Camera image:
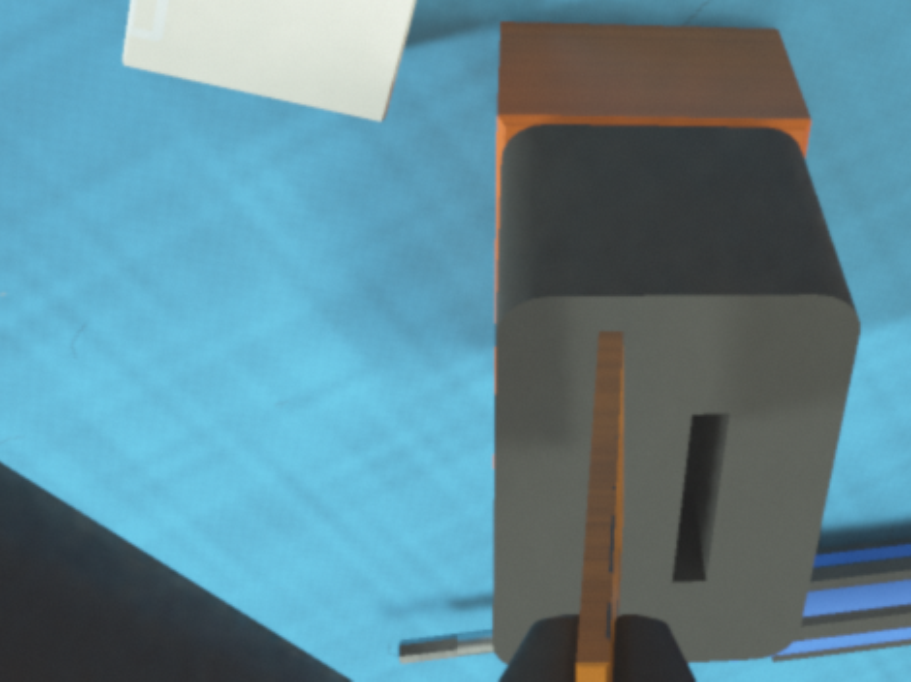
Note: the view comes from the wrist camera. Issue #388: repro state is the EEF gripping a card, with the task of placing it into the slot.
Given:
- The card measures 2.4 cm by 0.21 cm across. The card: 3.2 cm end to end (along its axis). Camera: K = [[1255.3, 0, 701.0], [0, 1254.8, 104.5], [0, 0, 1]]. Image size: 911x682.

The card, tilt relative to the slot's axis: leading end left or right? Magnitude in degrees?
Right, 5.4 degrees
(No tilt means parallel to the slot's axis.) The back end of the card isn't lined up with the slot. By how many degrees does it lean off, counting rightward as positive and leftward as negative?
-5.4°
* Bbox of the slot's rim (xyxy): [671, 413, 729, 582]
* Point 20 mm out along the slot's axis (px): (724,670)
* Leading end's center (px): (611,429)
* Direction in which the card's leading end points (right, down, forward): [-0.02, -0.52, 0.85]
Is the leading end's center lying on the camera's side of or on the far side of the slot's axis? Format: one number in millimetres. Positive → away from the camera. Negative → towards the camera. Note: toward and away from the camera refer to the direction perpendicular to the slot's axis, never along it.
-22
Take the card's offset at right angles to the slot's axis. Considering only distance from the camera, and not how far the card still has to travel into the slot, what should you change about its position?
Move it farther from the camera
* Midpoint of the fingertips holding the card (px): (601,647)
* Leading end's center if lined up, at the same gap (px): (710,575)
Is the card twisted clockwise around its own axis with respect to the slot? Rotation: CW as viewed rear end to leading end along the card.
No
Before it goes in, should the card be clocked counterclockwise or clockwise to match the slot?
clockwise
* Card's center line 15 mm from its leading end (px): (604,567)
